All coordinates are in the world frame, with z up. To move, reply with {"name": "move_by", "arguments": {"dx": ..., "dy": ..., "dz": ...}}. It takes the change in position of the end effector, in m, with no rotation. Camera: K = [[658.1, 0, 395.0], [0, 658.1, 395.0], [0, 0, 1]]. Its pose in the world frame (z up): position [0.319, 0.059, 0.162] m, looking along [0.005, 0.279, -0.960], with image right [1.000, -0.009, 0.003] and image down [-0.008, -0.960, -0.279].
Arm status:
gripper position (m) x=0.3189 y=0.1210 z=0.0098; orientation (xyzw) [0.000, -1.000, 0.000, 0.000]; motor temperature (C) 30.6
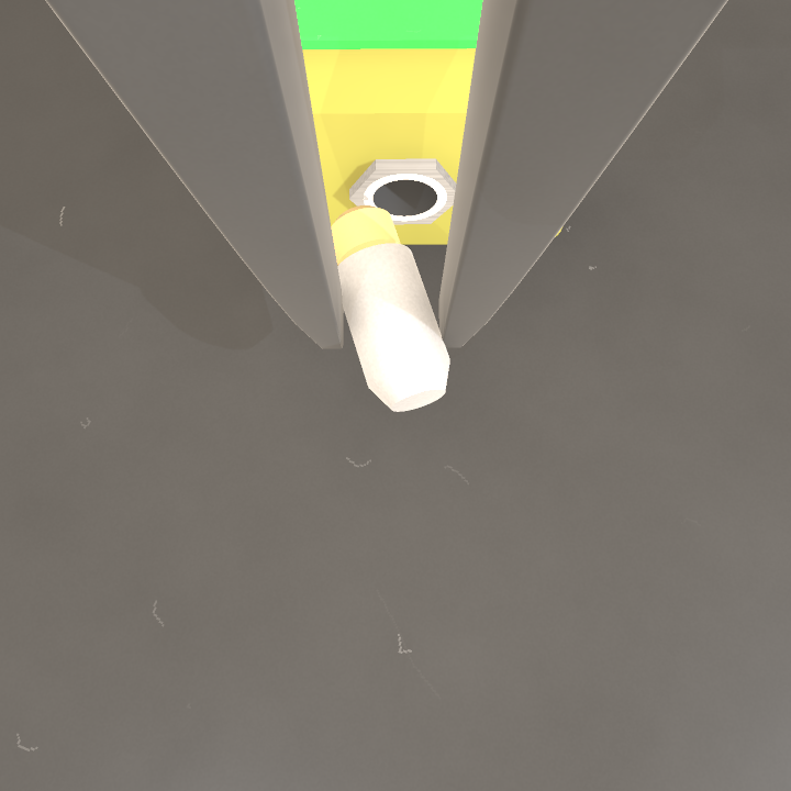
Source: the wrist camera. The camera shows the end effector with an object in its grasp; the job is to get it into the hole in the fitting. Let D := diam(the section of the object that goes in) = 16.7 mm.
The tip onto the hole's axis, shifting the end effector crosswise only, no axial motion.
{"name": "move_by", "arguments": {"dx": 0.0124, "dy": 0.0000, "dz": -0.0046}}
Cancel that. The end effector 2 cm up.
{"name": "move_by", "arguments": {"dx": 0.0000, "dy": 0.0000, "dz": 0.0200}}
